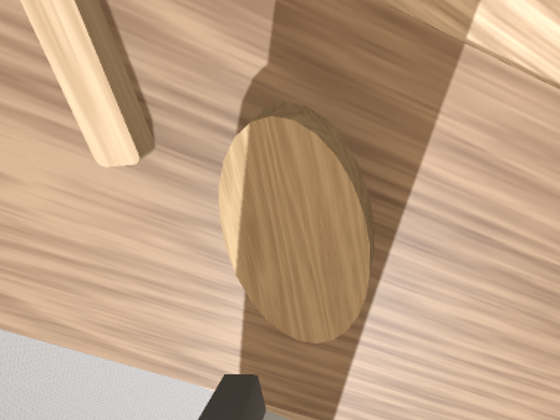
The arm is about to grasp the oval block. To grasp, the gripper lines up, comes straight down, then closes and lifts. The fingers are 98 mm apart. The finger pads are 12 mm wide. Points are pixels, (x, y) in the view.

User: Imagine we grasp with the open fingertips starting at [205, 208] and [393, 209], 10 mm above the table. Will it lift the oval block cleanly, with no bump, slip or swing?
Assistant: Yes
